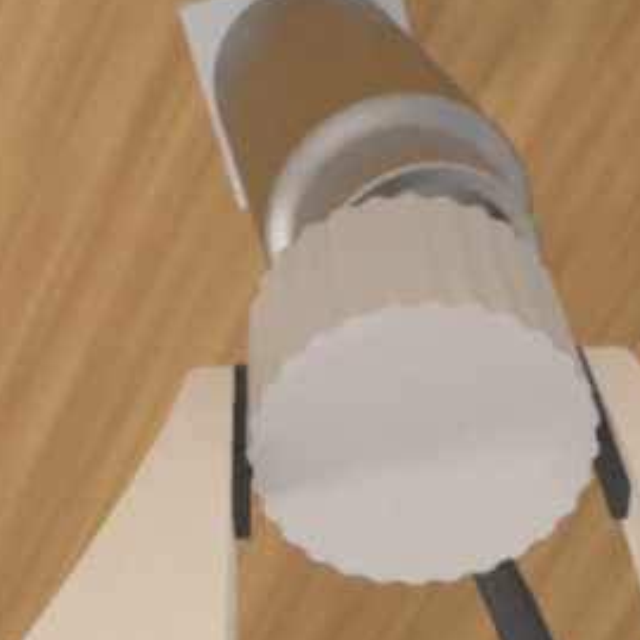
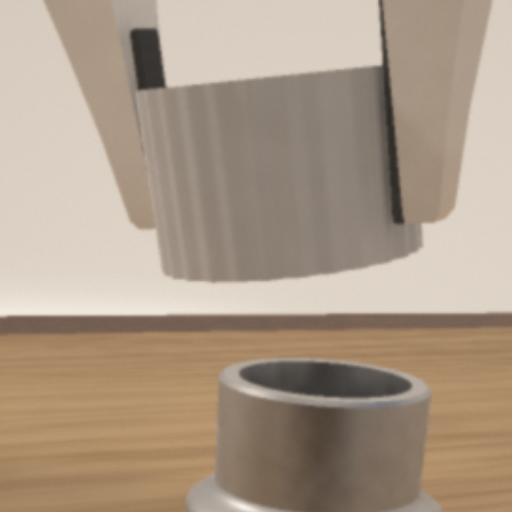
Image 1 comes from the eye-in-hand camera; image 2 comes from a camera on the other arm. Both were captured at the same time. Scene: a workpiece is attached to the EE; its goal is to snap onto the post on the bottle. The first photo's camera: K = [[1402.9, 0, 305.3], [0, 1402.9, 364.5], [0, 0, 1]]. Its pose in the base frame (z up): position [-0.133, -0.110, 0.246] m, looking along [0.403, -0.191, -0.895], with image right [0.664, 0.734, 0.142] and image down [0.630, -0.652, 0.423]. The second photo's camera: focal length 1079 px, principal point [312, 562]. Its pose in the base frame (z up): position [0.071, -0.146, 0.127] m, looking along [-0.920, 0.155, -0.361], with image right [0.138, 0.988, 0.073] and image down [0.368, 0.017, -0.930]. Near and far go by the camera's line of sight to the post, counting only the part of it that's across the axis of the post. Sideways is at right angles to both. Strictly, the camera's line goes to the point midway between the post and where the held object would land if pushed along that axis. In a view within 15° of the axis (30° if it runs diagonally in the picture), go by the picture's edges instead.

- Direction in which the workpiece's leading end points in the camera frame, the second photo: [0.10, 0.91, 0.41]
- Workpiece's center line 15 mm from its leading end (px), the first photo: [417, 416]
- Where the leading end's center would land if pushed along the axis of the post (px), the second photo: [284, 370]
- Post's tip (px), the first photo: [430, 277]
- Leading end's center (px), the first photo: [403, 333]
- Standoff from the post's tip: 14.5 mm
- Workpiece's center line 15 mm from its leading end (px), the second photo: [279, 129]

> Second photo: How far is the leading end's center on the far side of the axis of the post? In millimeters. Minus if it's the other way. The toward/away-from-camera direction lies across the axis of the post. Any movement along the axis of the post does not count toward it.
3.1

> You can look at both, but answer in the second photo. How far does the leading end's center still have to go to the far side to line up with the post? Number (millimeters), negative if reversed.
-3.1

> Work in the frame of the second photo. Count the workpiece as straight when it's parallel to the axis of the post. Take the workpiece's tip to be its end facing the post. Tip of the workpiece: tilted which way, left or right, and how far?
10° to the right

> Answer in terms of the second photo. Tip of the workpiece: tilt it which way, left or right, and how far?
10° to the left

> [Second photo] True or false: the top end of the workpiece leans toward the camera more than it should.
True

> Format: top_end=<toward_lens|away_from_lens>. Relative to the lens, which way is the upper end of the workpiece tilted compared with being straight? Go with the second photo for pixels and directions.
top_end=toward_lens
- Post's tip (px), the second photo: [325, 378]
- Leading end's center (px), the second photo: [292, 256]

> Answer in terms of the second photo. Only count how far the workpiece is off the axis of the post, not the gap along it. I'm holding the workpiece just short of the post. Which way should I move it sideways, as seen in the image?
Right.

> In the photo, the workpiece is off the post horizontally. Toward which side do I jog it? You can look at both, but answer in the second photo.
The right side
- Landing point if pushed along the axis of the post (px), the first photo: [377, 282]
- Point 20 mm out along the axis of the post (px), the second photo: [338, 215]
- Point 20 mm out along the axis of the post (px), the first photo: [473, 348]
